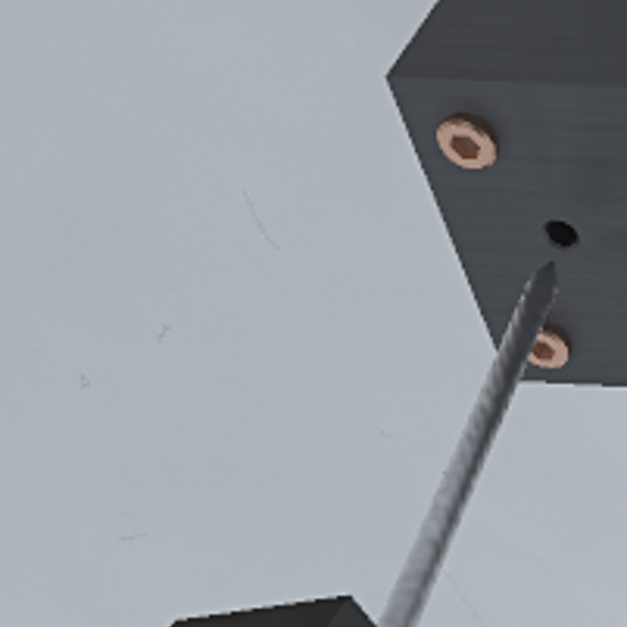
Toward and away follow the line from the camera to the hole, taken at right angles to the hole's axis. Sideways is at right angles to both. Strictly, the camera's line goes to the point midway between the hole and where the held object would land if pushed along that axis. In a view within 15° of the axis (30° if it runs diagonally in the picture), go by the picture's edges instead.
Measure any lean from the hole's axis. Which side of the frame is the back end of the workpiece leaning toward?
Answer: Right

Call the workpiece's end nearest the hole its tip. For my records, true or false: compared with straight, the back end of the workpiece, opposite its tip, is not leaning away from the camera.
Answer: True

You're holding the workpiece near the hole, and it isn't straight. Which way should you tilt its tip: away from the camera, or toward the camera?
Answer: toward
